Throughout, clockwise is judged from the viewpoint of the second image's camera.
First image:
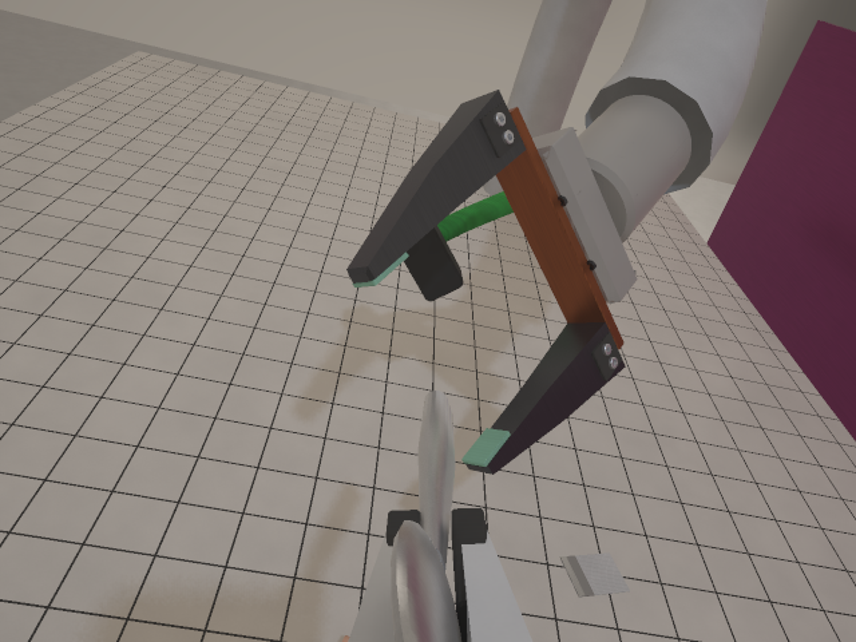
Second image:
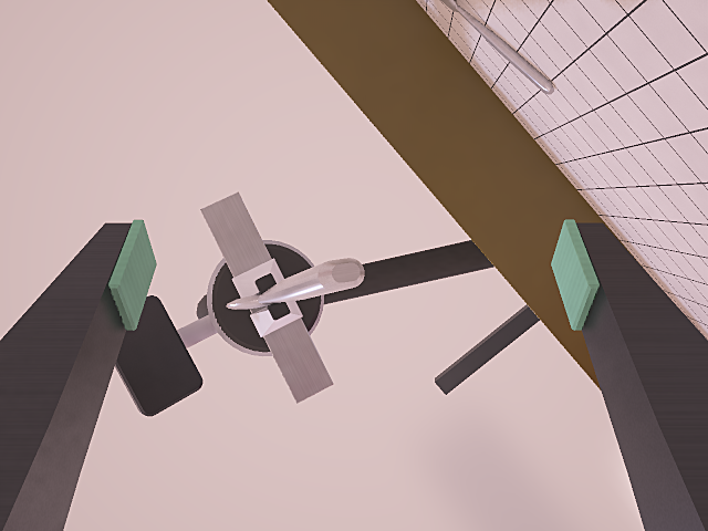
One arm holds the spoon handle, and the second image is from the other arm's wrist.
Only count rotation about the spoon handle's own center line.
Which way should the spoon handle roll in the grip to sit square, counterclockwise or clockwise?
Counterclockwise
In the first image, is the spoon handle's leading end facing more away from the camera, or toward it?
Away
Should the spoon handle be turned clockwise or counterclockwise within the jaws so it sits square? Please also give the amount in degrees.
Counterclockwise, 17 degrees
